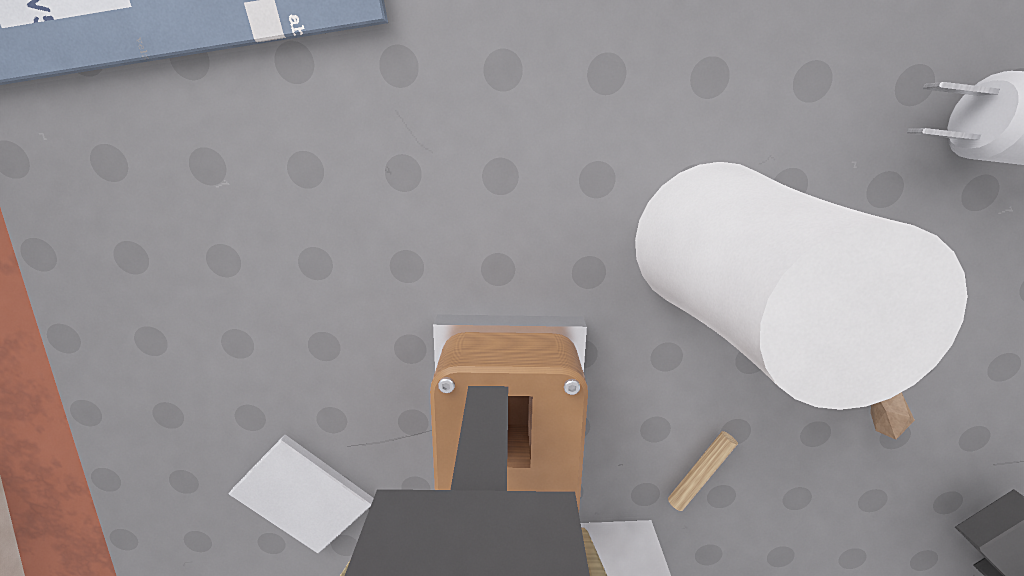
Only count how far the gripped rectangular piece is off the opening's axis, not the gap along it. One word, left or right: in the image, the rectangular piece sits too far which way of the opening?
left
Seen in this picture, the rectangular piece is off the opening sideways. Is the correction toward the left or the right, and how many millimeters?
Toward the right, 7.5 mm
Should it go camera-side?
No.
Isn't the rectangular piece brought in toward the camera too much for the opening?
Yes
